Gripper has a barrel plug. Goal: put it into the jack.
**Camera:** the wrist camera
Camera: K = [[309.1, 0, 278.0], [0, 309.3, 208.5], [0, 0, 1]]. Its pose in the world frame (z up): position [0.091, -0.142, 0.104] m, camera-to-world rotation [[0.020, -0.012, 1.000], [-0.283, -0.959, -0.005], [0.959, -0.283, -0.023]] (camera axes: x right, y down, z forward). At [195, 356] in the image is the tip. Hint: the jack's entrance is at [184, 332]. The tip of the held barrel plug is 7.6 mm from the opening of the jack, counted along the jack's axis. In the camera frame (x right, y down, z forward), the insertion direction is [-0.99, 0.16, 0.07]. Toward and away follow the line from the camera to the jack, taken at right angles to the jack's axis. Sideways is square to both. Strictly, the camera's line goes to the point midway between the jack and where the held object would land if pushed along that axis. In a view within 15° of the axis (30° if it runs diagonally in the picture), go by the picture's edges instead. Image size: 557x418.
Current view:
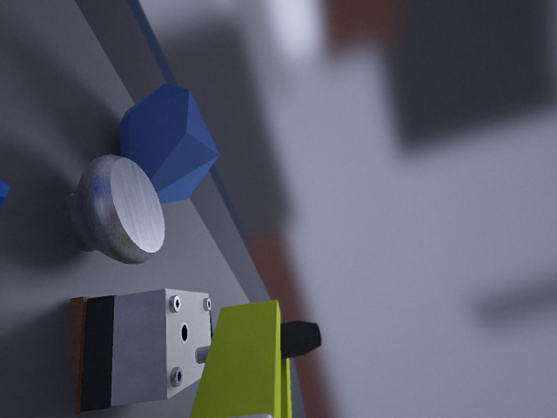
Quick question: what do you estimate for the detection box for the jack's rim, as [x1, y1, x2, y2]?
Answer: [181, 324, 187, 341]
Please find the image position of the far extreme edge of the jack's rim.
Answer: [187, 332]
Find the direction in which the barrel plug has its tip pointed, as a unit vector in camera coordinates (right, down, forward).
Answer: [-0.98, 0.11, -0.14]
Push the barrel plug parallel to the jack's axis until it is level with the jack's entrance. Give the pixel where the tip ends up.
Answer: [175, 358]
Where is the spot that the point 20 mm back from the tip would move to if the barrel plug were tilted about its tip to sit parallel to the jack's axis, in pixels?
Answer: [250, 349]
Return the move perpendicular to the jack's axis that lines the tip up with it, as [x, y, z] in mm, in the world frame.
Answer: [11.0, 4.8, 1.1]
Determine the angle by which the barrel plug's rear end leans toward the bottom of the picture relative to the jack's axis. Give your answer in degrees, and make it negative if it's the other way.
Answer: -2.1
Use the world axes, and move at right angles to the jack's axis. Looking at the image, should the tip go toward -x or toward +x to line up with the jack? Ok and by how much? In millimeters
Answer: 11 mm +x
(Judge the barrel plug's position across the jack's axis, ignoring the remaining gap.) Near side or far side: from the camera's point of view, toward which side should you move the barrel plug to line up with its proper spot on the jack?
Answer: Far side
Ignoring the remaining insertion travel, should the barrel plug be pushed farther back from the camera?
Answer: Yes.
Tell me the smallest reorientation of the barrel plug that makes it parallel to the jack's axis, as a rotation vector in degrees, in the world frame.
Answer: [-3, -12, -2]
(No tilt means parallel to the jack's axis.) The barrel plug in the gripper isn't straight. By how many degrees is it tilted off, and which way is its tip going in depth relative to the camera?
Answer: 12.0°, tip toward the camera
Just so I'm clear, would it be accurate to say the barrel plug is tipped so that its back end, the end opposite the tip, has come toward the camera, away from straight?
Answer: No
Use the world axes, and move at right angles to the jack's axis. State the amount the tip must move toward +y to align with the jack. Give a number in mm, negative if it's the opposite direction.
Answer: 5
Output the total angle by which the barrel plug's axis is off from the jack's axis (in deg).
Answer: 12.2
